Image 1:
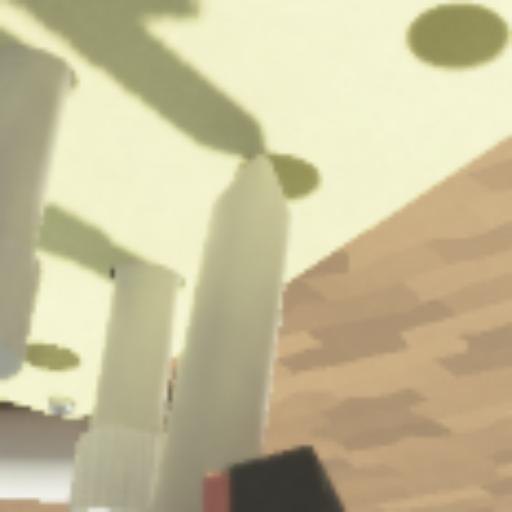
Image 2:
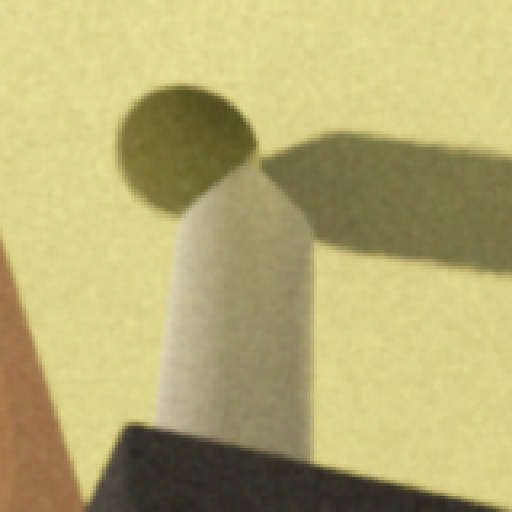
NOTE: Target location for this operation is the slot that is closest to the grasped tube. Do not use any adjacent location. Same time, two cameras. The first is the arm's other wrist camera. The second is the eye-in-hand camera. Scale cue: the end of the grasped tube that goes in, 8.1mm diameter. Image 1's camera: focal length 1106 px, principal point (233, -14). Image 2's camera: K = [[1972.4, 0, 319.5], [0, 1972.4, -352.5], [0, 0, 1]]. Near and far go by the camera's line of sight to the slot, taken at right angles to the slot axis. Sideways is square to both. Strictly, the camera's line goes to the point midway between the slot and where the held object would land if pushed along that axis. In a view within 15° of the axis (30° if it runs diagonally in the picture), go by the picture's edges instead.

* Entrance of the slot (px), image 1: (277, 179)
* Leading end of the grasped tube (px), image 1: (260, 161)
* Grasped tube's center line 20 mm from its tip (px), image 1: (233, 325)
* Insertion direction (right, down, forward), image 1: [0.07, -0.73, 0.68]
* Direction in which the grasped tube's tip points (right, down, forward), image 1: [0.14, -0.61, 0.78]
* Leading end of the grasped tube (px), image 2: (248, 179)
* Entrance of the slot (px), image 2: (188, 154)
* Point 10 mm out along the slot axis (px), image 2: (148, 235)
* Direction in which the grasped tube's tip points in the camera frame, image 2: [0.00, -0.28, 0.96]
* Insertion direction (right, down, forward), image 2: [0.17, -0.22, 0.96]
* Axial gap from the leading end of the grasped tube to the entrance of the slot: 0.3 mm
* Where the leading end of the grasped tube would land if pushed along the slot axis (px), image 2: (249, 176)
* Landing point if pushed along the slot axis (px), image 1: (260, 159)
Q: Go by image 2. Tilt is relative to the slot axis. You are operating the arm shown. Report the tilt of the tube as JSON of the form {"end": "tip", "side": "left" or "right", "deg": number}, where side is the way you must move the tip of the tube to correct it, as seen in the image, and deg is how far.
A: {"end": "tip", "side": "right", "deg": 10}
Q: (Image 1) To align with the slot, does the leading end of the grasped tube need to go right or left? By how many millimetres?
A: 1.8 mm right
